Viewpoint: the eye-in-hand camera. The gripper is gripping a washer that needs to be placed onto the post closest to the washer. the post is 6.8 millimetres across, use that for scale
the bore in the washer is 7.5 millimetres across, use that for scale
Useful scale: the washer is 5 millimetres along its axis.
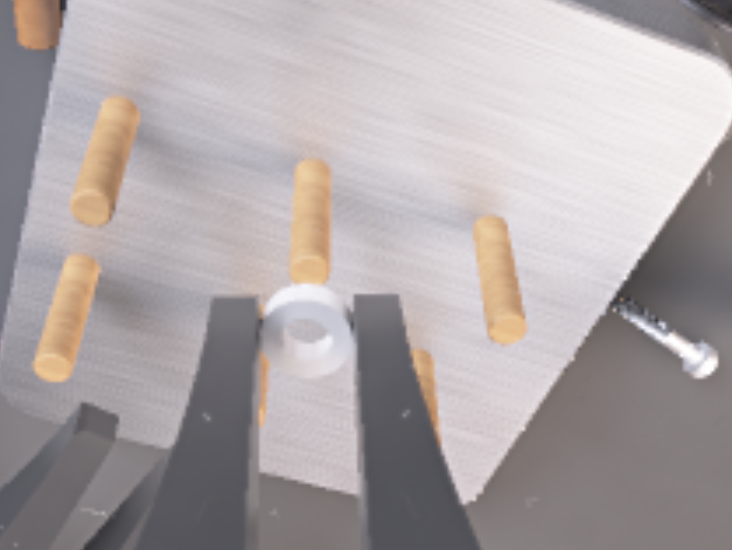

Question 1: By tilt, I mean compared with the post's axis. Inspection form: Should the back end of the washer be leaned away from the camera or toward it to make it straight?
The back end should be leaned 7° away from the camera.
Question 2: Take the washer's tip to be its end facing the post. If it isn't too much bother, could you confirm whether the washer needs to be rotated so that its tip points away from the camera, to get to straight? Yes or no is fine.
No
